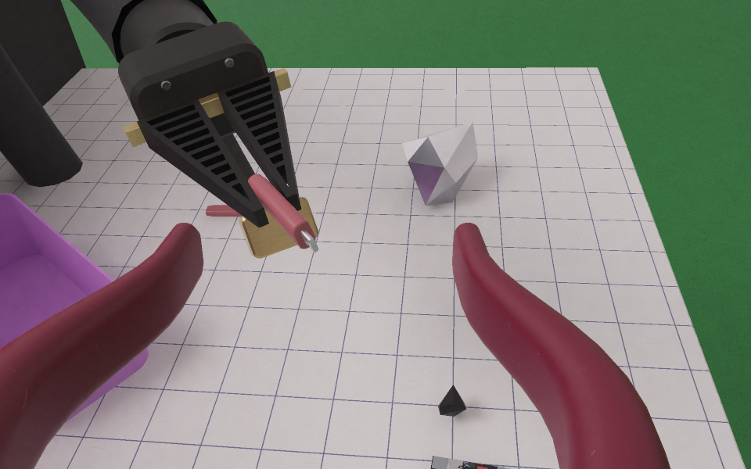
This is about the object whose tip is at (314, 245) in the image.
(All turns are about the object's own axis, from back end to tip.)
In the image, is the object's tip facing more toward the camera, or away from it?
Toward

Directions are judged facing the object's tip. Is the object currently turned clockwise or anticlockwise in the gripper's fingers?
Anticlockwise
